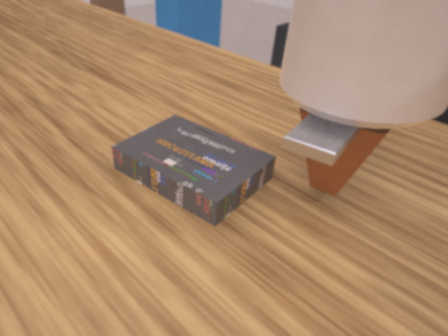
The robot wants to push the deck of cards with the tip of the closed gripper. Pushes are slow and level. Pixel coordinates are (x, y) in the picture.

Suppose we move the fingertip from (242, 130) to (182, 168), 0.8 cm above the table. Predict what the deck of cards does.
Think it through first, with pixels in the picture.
In the picture, it goes mostly left.
The center of mass is at (192, 162).
The push's line passes through the center of mass.
Pushing left, through the center of mass, slides it with almost no turn.
Answer: It slides along with almost no turn.
